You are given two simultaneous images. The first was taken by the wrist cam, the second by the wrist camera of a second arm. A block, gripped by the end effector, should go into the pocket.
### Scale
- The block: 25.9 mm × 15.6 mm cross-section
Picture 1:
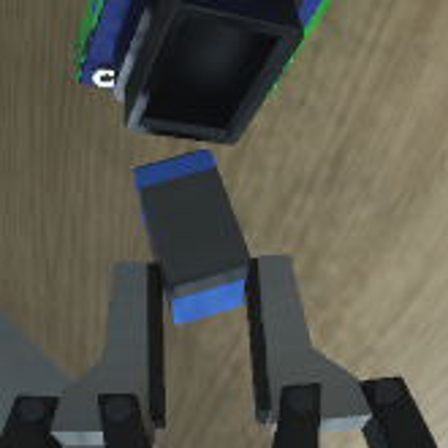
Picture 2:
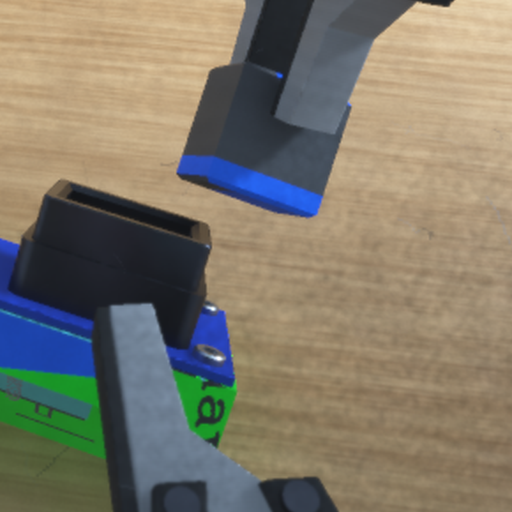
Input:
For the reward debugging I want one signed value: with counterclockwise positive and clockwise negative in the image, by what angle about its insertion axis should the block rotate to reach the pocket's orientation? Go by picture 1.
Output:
-21°

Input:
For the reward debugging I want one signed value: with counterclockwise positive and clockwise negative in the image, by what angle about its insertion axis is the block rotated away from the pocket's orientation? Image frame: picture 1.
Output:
21°

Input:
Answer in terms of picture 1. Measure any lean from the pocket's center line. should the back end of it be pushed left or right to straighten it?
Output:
left

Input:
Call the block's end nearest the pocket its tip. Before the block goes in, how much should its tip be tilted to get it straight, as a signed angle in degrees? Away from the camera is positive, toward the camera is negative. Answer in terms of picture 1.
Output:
+6°

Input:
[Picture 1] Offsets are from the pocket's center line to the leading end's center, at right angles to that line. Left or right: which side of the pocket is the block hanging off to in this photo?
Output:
left

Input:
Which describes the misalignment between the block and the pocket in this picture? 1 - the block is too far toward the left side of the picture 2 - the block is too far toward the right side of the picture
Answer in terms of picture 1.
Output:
1

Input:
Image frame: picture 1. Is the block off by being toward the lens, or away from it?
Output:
Away from the lens, 19.6 mm.

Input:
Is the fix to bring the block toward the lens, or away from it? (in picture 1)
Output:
Toward the lens, 19.6 mm.

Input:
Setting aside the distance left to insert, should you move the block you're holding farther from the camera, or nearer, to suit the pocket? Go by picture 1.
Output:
Nearer
